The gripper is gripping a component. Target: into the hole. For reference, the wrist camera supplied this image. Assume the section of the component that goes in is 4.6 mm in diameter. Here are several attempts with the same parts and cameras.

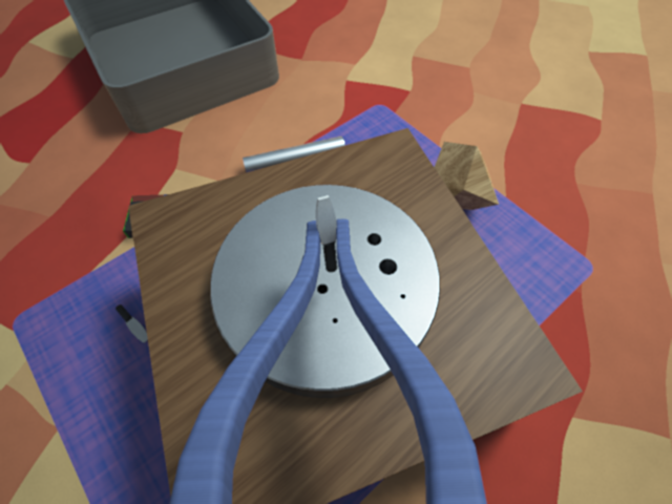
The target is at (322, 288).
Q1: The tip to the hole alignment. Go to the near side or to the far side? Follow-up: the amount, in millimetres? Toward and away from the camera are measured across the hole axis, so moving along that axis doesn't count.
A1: 0.5 mm to the far side
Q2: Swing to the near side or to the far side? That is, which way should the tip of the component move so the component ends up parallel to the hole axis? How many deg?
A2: 18° to the far side
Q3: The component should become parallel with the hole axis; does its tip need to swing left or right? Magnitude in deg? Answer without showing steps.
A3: 3° left
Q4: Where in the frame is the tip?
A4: (331, 268)

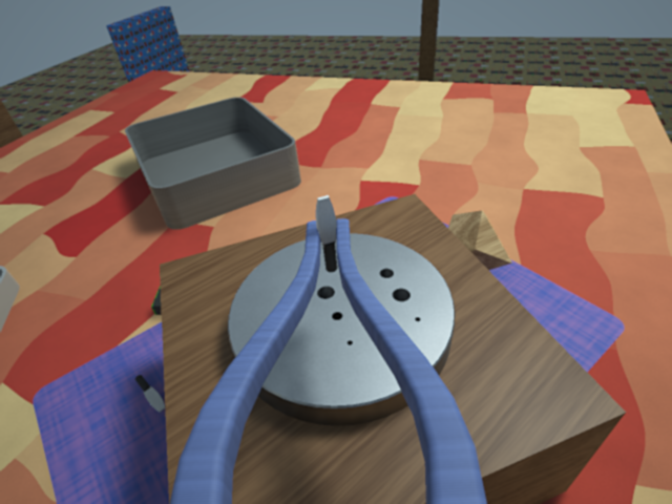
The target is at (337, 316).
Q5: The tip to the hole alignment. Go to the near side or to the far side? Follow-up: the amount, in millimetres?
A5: 0.0 mm
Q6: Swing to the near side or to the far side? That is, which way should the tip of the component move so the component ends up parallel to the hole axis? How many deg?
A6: 0°
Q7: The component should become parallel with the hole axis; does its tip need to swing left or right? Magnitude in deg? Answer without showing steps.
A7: 0°
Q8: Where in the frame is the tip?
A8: (331, 268)

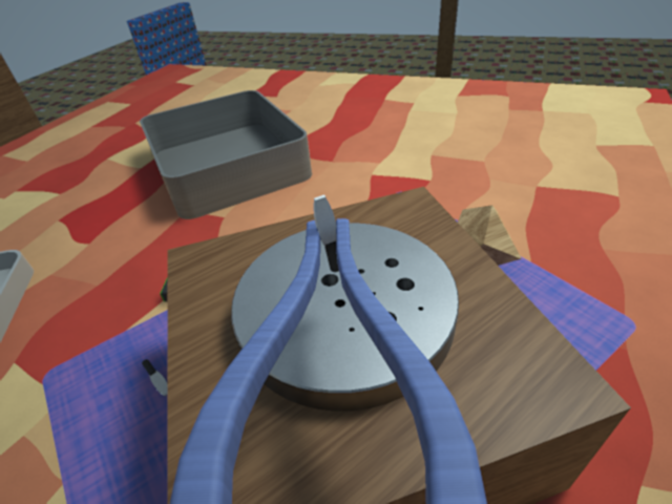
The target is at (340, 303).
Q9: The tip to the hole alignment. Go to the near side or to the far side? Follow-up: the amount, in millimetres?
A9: 3.7 mm to the far side
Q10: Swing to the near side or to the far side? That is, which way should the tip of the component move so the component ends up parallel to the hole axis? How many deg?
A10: 1° to the far side
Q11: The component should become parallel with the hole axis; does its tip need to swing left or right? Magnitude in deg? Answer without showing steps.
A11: 5° left
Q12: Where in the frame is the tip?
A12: (335, 268)

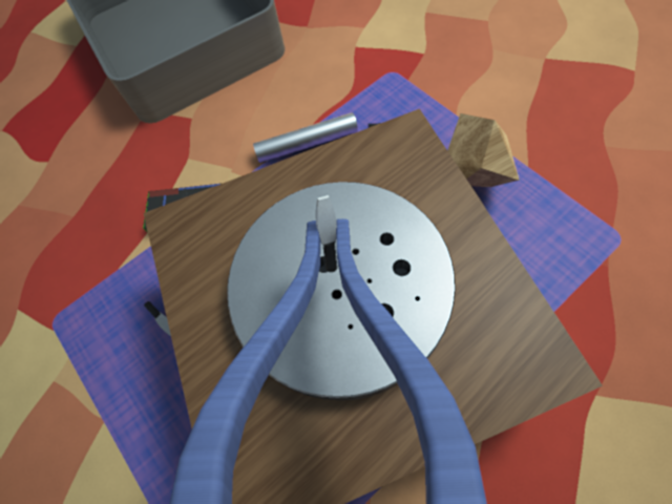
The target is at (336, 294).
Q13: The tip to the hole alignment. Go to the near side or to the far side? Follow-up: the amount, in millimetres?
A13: 3.4 mm to the near side
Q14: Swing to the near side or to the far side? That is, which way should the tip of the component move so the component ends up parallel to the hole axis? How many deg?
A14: 24° to the far side
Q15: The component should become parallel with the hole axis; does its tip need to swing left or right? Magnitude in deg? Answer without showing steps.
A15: 6° right
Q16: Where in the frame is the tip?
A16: (331, 268)

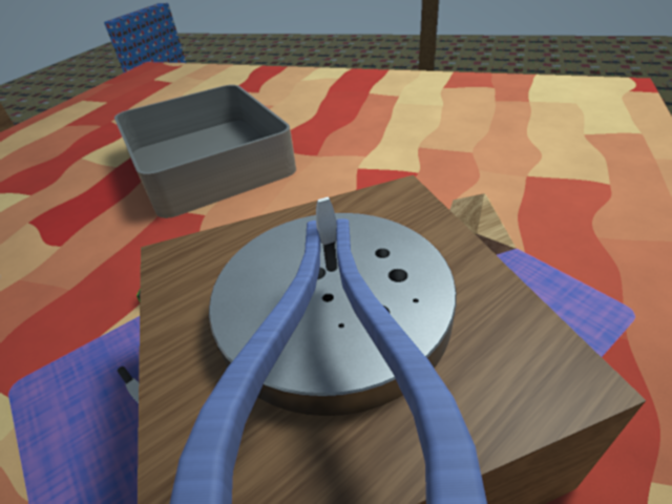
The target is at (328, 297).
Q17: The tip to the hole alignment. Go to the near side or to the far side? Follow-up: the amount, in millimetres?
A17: 5.2 mm to the near side
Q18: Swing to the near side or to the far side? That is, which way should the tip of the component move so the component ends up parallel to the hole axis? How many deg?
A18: 2° to the near side
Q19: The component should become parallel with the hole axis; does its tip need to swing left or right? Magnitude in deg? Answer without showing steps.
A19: 0°
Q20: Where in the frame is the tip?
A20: (331, 267)

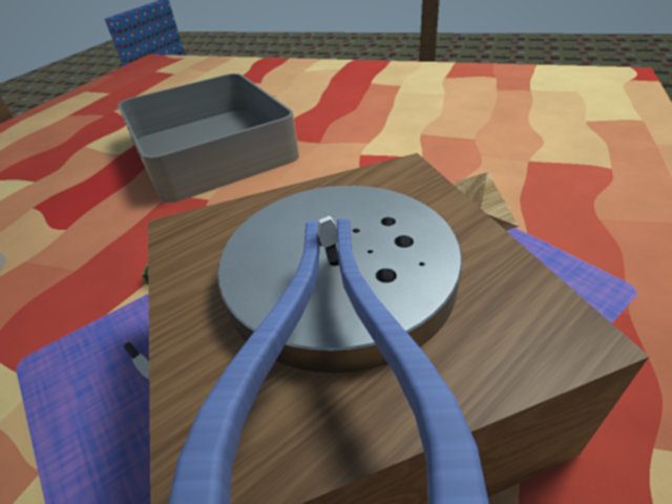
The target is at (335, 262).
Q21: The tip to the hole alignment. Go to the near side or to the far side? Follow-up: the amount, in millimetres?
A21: 1.8 mm to the near side
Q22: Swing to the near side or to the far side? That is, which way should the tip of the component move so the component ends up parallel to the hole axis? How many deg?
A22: 26° to the near side
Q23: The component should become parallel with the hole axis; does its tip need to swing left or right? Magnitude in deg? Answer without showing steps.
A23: 2° left
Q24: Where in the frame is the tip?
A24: (332, 257)
